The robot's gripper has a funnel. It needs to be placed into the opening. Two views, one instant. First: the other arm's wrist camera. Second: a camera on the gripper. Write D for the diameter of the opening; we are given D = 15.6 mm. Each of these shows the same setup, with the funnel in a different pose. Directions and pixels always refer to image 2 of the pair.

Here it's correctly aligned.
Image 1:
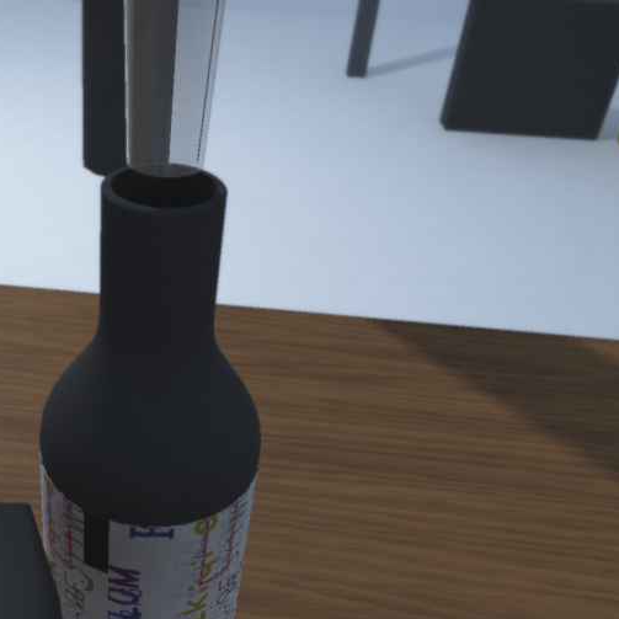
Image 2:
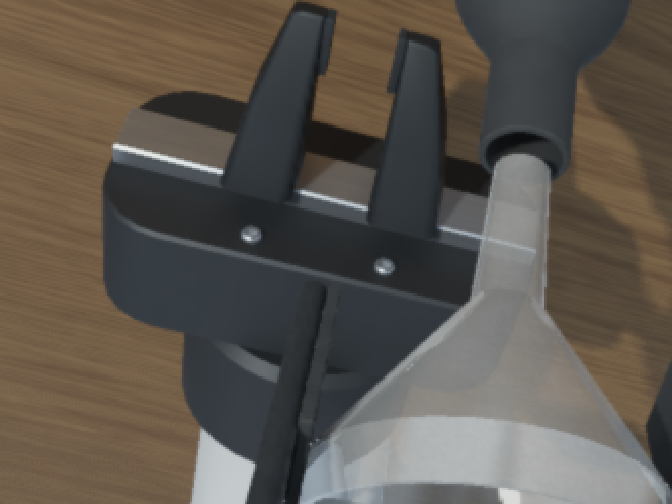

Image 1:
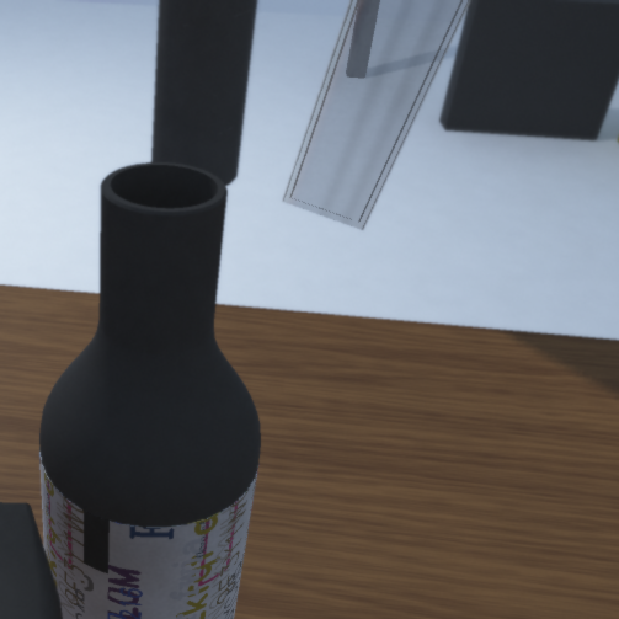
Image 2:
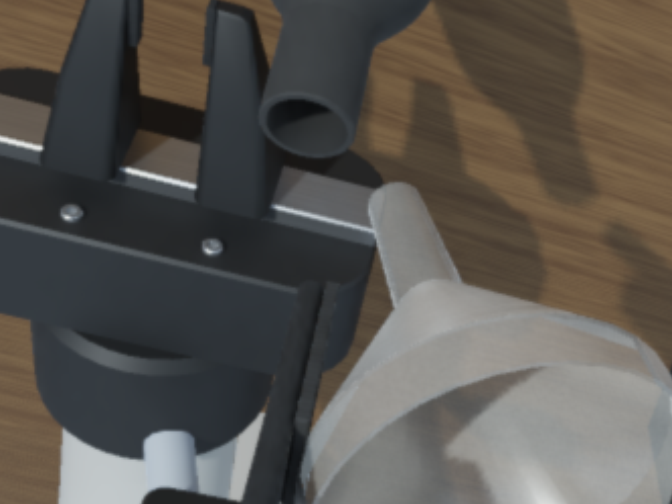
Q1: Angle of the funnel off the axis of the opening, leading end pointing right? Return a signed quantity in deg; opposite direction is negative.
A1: -18
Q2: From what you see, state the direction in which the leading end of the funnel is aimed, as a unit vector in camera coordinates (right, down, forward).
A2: [-0.29, -0.68, 0.67]
